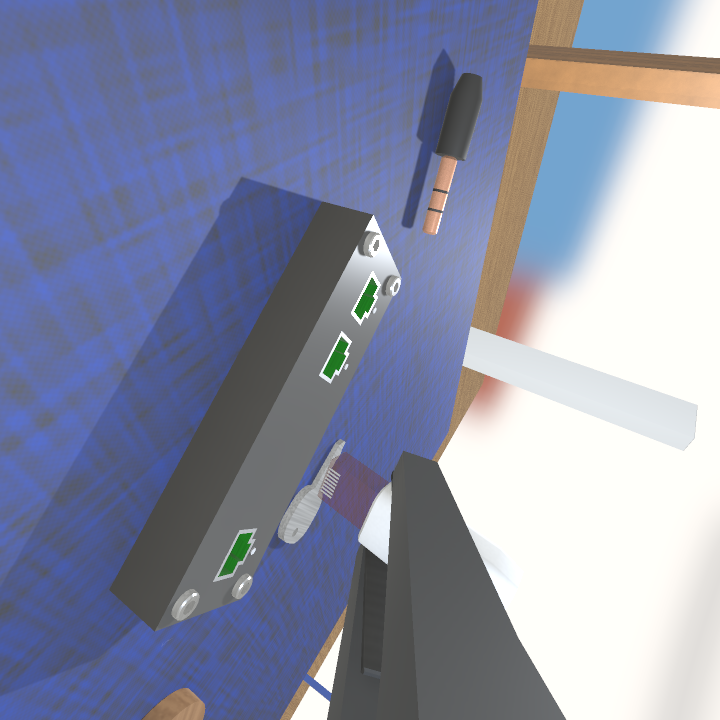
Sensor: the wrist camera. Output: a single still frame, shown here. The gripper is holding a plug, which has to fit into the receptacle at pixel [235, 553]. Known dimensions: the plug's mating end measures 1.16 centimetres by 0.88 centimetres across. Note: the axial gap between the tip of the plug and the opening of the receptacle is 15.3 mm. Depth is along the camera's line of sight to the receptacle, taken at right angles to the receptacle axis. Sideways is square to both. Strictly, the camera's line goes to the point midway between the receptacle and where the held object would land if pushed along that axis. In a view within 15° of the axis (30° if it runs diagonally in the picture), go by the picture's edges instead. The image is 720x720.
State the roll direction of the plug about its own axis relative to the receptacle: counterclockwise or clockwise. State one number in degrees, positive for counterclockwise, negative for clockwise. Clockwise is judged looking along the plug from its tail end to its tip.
28
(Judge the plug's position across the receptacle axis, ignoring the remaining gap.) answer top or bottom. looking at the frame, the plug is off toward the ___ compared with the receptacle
top
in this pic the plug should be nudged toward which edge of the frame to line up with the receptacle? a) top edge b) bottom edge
b
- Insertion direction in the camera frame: [-0.85, -0.36, 0.39]
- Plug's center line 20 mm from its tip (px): [394, 520]
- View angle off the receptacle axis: 65°
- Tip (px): [330, 473]
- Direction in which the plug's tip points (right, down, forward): [-0.79, -0.46, 0.41]
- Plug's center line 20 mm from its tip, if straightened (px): [399, 511]
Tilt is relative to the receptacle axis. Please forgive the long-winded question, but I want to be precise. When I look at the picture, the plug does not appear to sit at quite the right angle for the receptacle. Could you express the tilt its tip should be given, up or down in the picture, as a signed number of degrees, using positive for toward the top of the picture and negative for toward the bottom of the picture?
-6°
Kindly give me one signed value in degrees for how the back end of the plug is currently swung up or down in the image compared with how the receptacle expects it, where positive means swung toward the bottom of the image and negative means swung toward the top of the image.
+6°
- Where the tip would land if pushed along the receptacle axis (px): [284, 447]
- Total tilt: 7°
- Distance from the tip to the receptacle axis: 31.1 mm
